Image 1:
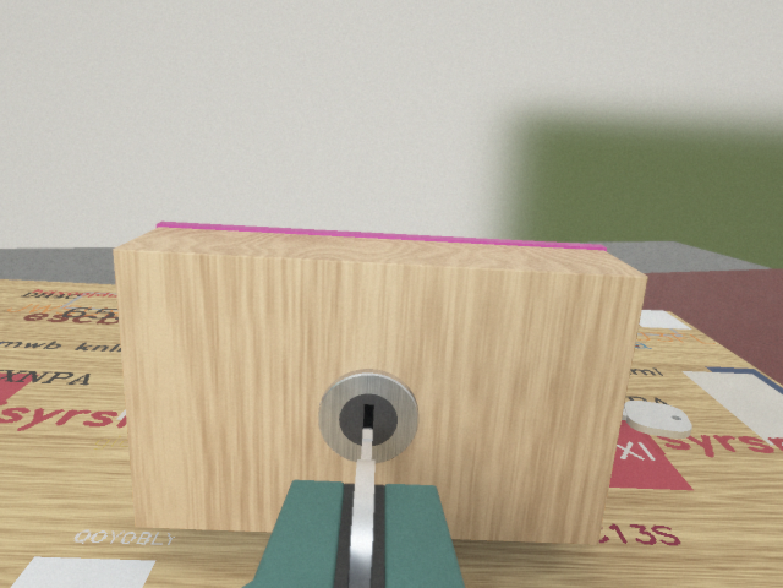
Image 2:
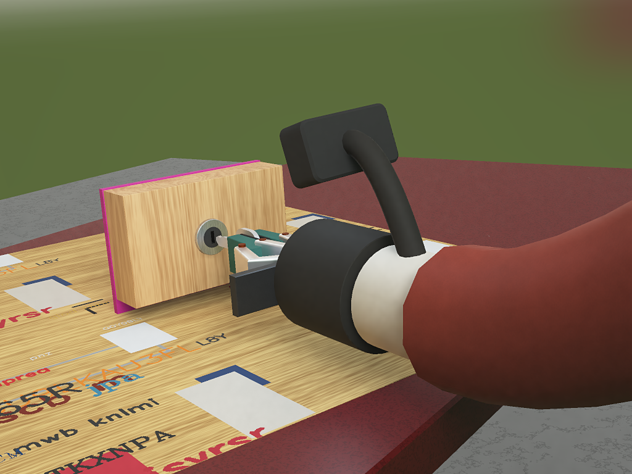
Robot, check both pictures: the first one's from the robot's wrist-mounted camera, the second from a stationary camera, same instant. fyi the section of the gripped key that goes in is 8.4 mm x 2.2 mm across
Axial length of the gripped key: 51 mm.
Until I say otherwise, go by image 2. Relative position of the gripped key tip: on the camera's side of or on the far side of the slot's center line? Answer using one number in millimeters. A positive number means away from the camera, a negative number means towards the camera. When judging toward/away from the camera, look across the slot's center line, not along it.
0
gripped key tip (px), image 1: (367, 433)
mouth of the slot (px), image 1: (368, 420)
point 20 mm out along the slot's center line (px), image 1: (366, 466)
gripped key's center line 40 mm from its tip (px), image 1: (361, 552)
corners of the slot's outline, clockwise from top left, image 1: (364, 404), (374, 404), (372, 436), (362, 435)
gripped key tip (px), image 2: (217, 238)
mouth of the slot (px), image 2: (212, 237)
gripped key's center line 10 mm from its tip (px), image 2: (225, 241)
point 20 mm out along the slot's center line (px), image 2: (228, 242)
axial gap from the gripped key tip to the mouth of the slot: 6 mm
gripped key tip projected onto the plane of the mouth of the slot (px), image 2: (212, 237)
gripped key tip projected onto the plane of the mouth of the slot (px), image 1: (368, 420)
